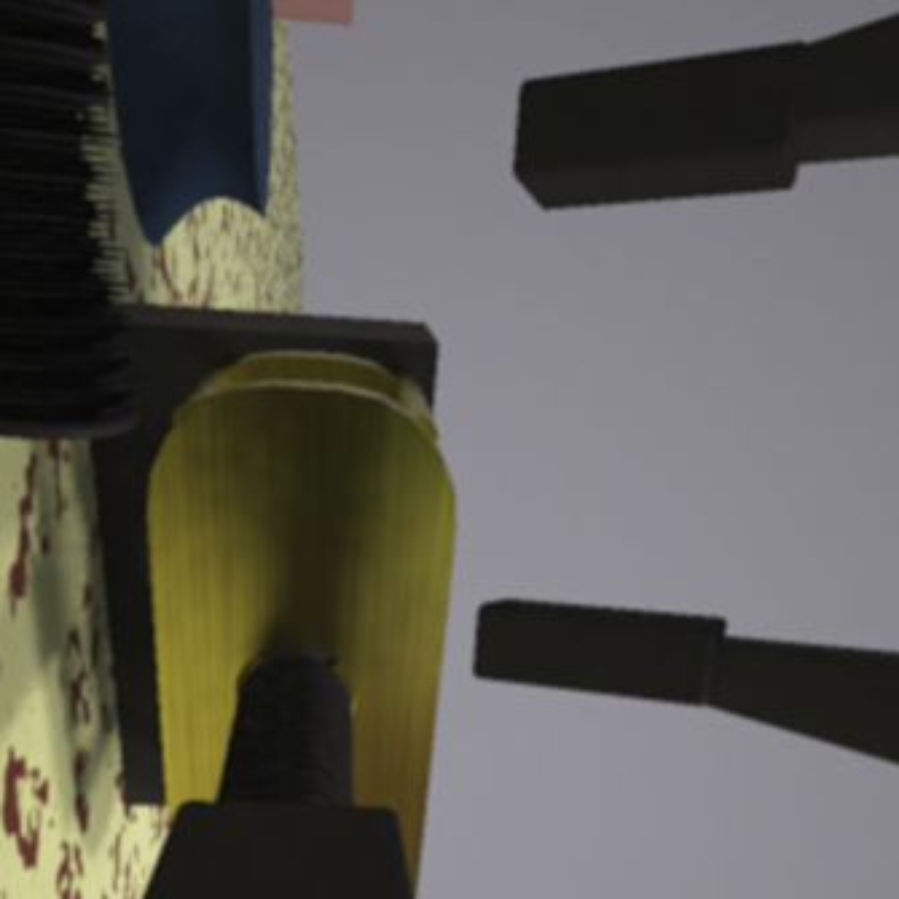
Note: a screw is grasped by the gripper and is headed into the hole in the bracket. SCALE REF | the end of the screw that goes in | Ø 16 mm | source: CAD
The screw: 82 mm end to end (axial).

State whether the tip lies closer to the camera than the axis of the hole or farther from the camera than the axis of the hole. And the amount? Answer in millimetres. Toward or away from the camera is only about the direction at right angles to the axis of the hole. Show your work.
Tip at (294, 705), hole at (294, 699)
Gap along the axis ≈ 1.9 mm
Pushed straight in, it lands at (294, 698)
Its miss has a component of 0.8 px closer to the camera
Scale that way ≈ 6.44 px/mm
Offset = 0.8 / 6.44 = 0.1 mm
=> closer, 0.1 mm
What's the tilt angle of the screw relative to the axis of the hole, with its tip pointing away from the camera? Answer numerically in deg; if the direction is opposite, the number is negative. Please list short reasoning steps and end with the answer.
Tip at (294, 705)
20 mm back along its center line: (287, 780)
If it were straight, that would be at (287, 781)
The difference has a component of 1.0 px closer to the camera
At about 7.13 px/mm, that's 1.0 / 7.13 = 0.1 mm
Its rear end leans asin(0.1 / 20) = 0° that way
=> 0
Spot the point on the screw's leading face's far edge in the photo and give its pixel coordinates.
(289, 750)
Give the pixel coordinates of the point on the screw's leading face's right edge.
(346, 710)
